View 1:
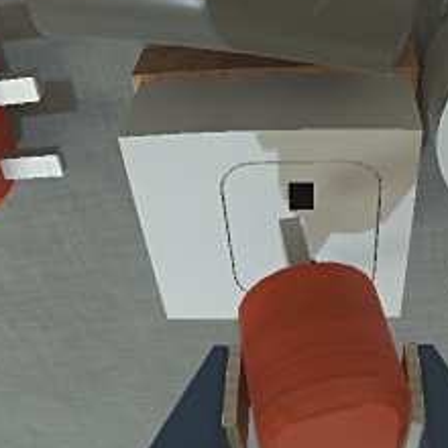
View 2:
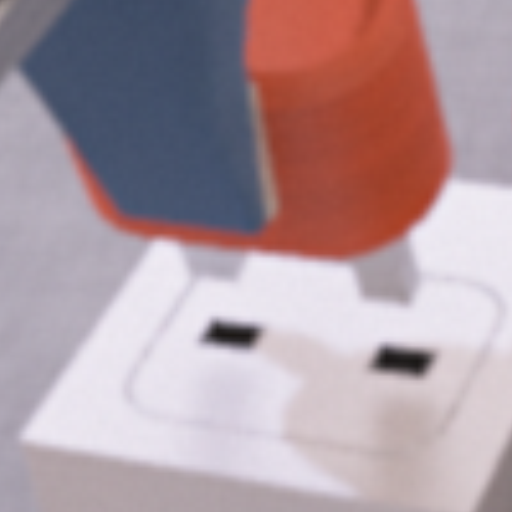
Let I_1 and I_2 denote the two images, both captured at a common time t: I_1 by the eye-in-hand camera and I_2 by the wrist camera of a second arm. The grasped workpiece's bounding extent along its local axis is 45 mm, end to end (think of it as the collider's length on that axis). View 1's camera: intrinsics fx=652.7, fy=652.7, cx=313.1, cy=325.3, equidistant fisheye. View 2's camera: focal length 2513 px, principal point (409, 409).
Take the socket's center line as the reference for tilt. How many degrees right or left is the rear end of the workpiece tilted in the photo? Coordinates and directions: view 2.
5.7° left.

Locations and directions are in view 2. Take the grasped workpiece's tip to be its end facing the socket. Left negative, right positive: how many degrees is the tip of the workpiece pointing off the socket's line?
5.7°

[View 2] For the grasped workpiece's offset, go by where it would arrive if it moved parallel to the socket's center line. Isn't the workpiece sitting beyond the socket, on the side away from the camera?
Yes

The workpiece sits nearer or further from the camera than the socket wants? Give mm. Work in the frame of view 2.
Further, 2.5 mm.

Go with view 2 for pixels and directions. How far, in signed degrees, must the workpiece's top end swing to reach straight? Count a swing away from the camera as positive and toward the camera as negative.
+9.5°

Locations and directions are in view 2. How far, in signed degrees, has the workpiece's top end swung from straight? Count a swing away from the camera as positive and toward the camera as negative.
-9.5°

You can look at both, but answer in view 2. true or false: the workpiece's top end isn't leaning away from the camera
true
